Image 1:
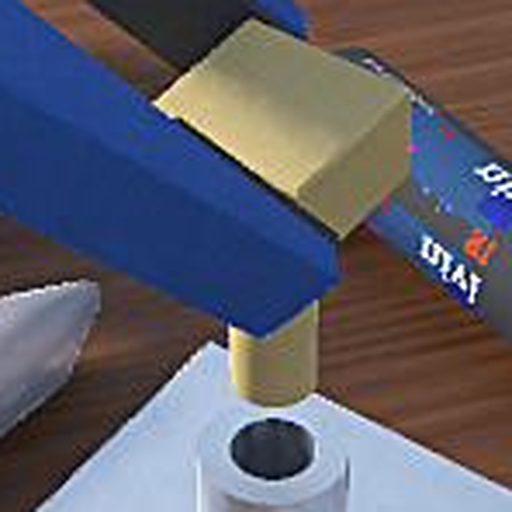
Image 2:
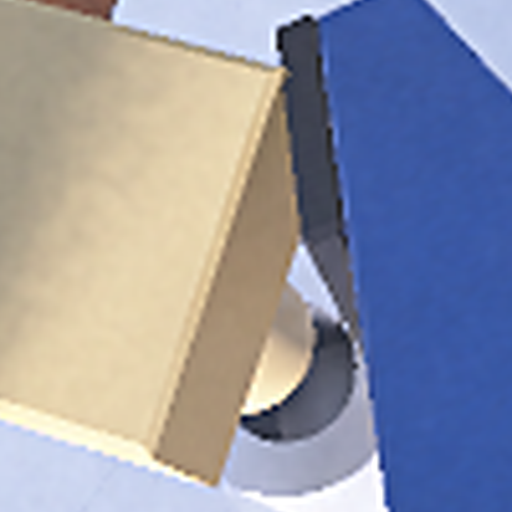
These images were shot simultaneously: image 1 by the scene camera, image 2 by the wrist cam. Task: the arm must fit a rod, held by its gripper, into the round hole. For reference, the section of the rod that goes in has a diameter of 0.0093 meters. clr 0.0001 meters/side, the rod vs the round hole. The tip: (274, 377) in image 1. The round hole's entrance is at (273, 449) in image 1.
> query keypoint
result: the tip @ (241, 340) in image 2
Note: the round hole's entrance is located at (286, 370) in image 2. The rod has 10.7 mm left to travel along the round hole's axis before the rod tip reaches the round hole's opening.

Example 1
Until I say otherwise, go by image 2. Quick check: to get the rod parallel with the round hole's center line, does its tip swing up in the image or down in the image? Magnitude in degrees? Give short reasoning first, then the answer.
Tip at (241, 340)
30 mm back along its center line: (85, 240)
If it were straight, that would be at (87, 235)
The difference has a component of 5.4 px down in the image
At about 18.55 px/mm, that's 5.4 / 18.55 = 0.3 mm
Its back end leans asin(0.3 / 30) = 1° that way, so its tip points up in the image
=> down, 1°
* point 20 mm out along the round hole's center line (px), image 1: (274, 314)
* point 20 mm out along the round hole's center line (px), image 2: (199, 311)
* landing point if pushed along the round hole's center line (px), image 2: (286, 370)
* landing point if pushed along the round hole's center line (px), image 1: (273, 449)
